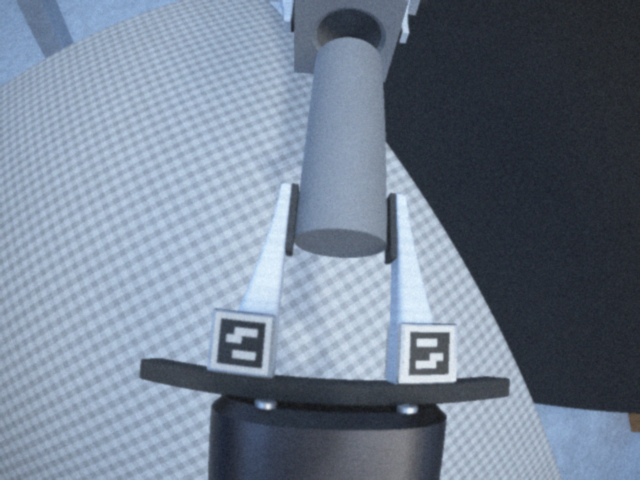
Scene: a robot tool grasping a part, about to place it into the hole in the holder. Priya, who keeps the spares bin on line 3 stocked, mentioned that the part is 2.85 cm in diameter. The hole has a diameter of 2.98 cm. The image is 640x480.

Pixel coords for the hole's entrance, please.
(349, 38)
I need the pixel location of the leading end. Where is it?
(348, 63)
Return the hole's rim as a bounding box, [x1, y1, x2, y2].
[316, 11, 381, 62]
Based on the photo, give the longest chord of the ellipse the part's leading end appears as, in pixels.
65 px
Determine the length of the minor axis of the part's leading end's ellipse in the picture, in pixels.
48 px
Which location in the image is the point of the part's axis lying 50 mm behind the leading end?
(344, 155)
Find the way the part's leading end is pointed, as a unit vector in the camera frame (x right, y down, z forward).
[0.08, -0.95, 0.31]
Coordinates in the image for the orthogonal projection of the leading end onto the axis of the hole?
(349, 56)
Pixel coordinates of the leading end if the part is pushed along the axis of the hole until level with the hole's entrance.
(348, 44)
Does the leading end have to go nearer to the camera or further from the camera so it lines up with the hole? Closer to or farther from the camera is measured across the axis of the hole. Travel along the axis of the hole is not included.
nearer
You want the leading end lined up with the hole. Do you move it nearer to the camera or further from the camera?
nearer
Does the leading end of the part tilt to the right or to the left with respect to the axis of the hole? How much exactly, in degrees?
right, 1°
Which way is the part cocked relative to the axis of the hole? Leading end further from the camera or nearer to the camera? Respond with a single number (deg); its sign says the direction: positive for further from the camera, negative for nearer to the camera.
-2
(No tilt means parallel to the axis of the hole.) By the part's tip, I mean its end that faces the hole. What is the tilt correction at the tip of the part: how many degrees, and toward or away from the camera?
2° away from the camera
